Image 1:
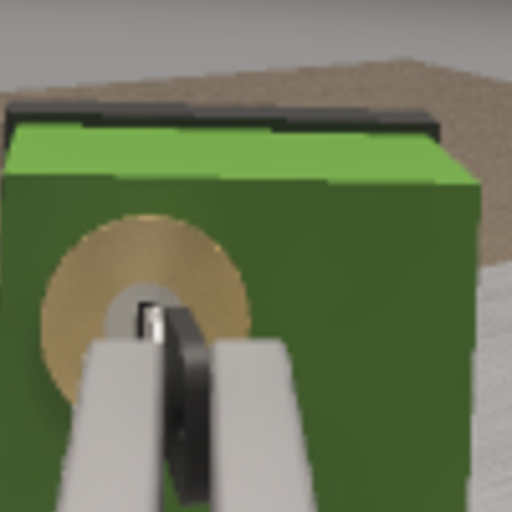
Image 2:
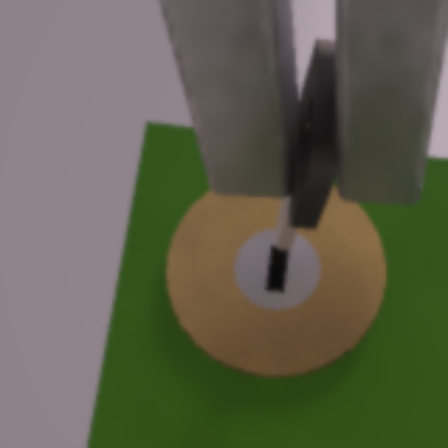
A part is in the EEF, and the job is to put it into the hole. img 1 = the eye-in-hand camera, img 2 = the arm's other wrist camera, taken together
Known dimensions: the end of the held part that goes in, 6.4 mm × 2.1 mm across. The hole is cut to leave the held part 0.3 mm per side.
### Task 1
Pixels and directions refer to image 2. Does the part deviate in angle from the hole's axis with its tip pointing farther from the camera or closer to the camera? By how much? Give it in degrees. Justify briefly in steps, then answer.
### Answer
Tip at x=282, y=236
30 mm back along its center line: x=315, y=137
If it were straight, that would be at x=288, y=143
The difference has a component of 8.3 px farther from the camera
At about 7.61 px/mm, that's 8.3 / 7.61 = 1.1 mm
Its tail end leans asin(1.1 / 30) = 2° that way, so its tip points closer to the camera
Answer: closer, 2 degrees
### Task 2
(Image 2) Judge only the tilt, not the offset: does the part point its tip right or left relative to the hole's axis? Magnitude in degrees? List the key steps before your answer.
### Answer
Tip at x=282, y=236
30 mm back along its center line: x=315, y=137
If it were straight, that would be at x=288, y=143
The difference has a component of 26.8 px right
At about 8.5 px/mm, that's 26.8 / 8.5 = 3.2 mm
Its tail end leans asin(3.2 / 30) = 6° that way, so its tip points left
Answer: left, 6 degrees
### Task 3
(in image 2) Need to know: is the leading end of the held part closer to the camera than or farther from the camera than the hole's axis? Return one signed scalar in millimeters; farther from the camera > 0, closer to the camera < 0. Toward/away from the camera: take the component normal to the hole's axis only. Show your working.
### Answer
Image 2: tip at x=282, y=236, hole at x=277, y=268
Image 1: tip at x=149, y=317, hole at x=145, y=324
Let g be the gap along the axis, d the offset away from image 2's camera, and s the offset to the right in image 2
s ≈ 0.4 mm
In image 2 it looks 4.6 mm out along the axis: 0.34 g + 0.94 d = 4.6
In image 1 it looks -0.9 mm out along the axis: 0.36 g - 0.93 d + 0.07 s = -0.9
Solving: g = 5.2 mm, d = 3.0 mm
Answer: 3.0
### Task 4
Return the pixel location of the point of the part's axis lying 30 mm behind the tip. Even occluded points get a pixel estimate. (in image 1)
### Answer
x=184, y=400
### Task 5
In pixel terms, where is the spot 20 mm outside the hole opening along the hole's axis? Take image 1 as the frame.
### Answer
x=150, y=382
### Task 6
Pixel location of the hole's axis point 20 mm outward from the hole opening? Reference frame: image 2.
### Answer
x=280, y=216
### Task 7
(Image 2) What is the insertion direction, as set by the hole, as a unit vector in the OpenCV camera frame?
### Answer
[-0.12, 0.37, 0.92]
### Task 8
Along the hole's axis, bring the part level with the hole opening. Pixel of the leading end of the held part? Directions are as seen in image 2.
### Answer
x=281, y=249
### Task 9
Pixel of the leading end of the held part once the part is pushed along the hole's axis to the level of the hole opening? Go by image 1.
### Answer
x=147, y=304
